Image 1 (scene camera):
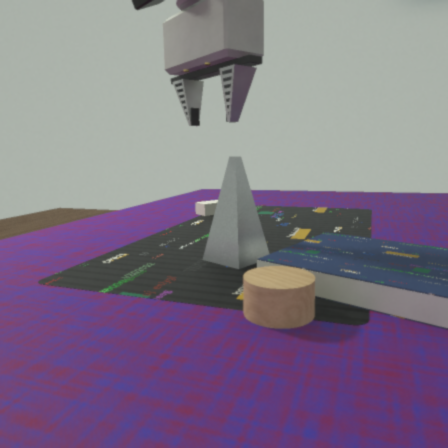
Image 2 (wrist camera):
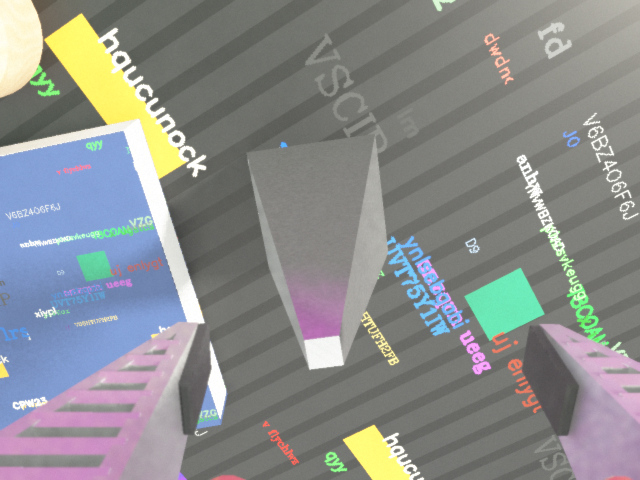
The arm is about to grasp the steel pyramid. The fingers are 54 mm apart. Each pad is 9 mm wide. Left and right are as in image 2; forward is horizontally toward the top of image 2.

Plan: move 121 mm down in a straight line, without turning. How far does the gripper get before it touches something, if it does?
About 77 mm
